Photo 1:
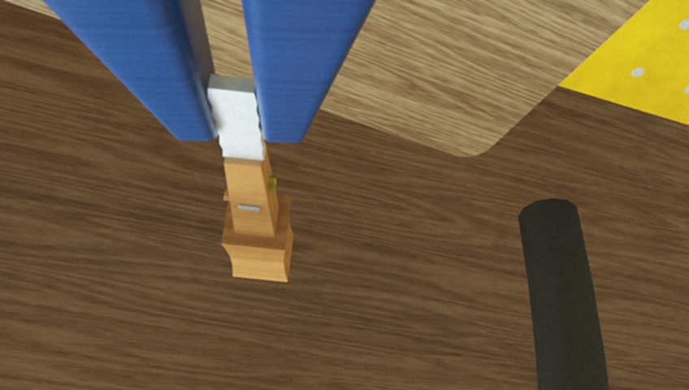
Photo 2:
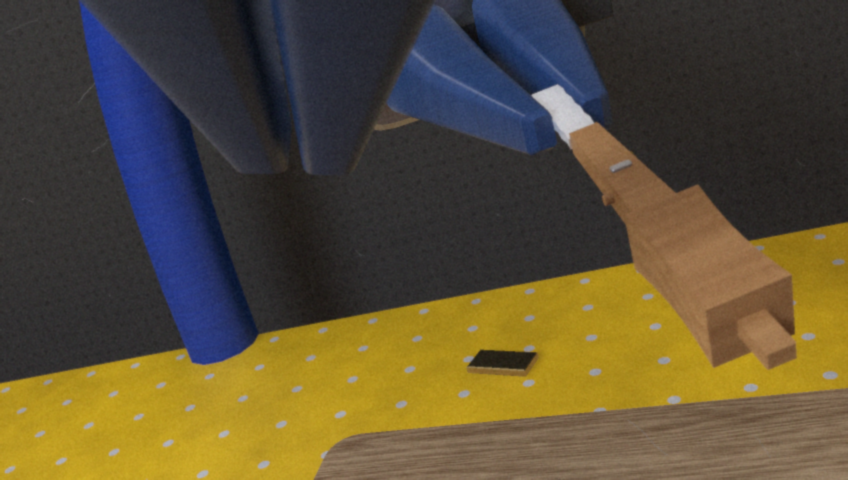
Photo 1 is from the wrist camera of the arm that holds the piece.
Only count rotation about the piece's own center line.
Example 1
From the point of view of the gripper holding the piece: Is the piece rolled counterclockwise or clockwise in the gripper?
clockwise
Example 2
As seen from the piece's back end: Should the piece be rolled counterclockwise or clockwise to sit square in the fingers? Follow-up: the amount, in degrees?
counterclockwise, 5 deg
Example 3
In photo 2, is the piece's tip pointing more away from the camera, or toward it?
toward
